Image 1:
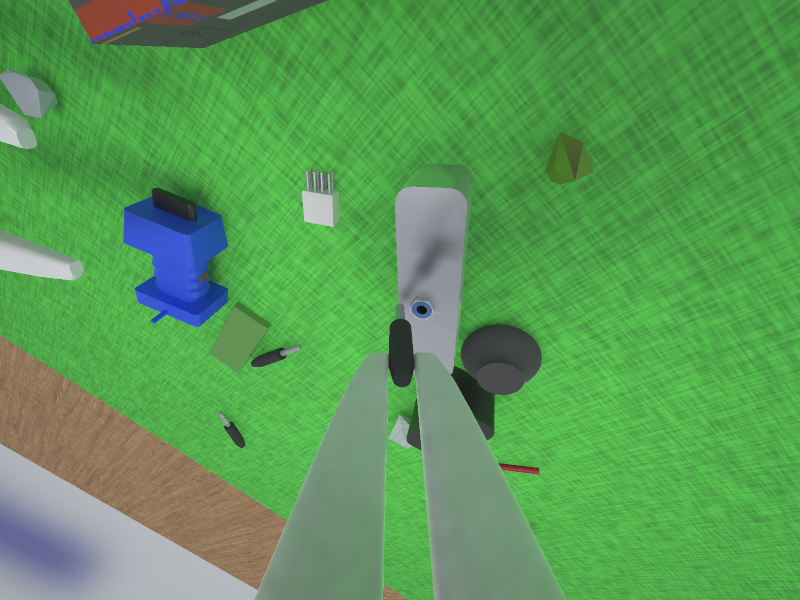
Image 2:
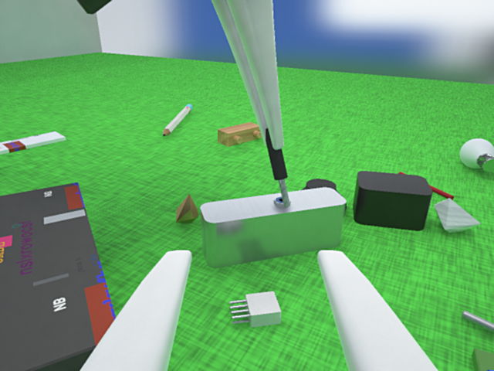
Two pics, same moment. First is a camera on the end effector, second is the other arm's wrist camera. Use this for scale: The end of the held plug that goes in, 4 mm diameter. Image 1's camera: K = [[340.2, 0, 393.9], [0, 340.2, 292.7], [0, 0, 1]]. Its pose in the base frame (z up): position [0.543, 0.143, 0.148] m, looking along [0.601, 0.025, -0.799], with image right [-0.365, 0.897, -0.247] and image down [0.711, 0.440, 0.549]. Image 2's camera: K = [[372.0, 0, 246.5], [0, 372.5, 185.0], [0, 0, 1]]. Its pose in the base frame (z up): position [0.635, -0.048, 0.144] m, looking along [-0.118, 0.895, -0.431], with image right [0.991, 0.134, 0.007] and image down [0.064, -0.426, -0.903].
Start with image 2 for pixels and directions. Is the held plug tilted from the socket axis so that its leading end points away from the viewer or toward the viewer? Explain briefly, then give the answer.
If it were straight, the held plug would be seen about 62° from end-on
It's seen about 72° from end-on
Its back end leans 72 - 62 = 10° away from the viewer, so its leading end points toward the viewer
Final answer: toward

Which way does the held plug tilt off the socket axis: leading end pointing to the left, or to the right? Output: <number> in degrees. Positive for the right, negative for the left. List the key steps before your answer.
Leading end at (287, 206)
30 mm back along its center line: (276, 158)
If it were straight, that would be at (290, 160)
The difference has a component of 13.5 px to the left
At about 1.73 px/mm, that's 13.5 / 1.73 = 7.8 mm
Its back end leans asin(7.8 / 30) = 15° that way, so its leading end points to the right
Final answer: +15

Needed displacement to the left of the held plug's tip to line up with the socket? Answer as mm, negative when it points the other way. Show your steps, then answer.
Leading end at (287, 206), socket at (282, 200)
Gap along the axis ≈ 0.6 mm
Pushed straight in, it lands at (287, 207)
Its miss has a component of 5.3 px to the right
Scale that way ≈ 1.63 px/mm
Offset = 5.3 / 1.63 = 3.3 mm
Final answer: +3.3

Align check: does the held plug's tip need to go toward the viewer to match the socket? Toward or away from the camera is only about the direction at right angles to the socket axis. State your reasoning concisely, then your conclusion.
Image 2: leading end at (287, 206), socket at (282, 200)
Image 1: leading end at (399, 307), socket at (421, 309)
Let g be the gap along the axis, d the offset away from image 2's camera, and s the offset to the right in image 2
s ≈ 3.2 mm
In image 2 it looks -3.6 mm out along the axis: 0.89 g + 0.46 d = -3.6
In image 1 it looks -9.3 mm across the axis (right is positive): 0.98 d - 0.18 s = -9.3
Solving: g = 0.6 mm, d = -8.9 mm
Final answer: no

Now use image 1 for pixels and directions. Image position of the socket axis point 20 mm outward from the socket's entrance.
(411, 341)

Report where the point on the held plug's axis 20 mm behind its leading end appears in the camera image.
(400, 331)

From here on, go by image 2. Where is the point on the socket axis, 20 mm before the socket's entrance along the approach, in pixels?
(283, 170)

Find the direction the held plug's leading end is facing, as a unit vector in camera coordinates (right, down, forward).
[0.23, 0.94, 0.24]

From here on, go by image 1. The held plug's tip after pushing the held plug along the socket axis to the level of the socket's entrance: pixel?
(400, 306)
